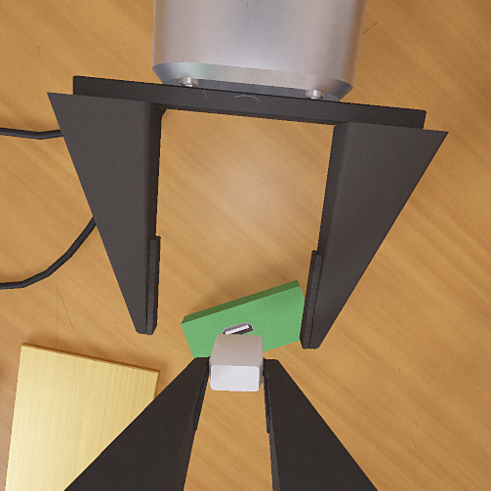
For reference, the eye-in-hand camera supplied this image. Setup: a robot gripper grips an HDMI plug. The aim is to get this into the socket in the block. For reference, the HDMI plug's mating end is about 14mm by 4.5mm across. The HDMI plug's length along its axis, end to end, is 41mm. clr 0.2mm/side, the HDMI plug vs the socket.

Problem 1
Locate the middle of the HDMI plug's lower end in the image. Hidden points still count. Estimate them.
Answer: (240, 339)
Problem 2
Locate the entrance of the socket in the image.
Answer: (236, 330)
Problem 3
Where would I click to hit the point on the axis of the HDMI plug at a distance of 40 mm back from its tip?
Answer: (235, 376)
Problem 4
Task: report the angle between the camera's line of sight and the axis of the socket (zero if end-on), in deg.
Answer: 20°
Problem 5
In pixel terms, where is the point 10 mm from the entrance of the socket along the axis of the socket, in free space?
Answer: (236, 338)
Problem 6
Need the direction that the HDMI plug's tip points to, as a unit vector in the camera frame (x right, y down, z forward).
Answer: [0.05, -0.12, 0.99]
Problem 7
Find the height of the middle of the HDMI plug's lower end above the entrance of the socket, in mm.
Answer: 9.0 mm
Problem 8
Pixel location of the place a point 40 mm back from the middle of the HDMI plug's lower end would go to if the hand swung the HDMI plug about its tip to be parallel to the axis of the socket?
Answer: (237, 382)
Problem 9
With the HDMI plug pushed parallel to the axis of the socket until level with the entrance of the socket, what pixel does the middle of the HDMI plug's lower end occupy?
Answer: (240, 331)
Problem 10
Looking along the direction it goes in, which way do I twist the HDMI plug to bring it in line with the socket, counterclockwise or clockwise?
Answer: Twist it 20° counterclockwise.
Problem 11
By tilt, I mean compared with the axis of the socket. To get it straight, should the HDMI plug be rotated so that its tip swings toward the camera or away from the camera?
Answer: Toward the camera
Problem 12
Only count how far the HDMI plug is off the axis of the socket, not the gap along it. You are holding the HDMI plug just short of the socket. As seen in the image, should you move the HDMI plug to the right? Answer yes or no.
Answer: No
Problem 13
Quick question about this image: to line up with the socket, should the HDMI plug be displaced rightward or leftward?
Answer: It should be displaced leftward.
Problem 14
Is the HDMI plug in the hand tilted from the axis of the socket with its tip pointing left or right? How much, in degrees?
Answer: Right, 1°
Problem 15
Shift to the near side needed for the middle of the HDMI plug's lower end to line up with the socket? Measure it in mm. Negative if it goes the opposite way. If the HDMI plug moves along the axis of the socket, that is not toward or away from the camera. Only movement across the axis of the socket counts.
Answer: 0.5
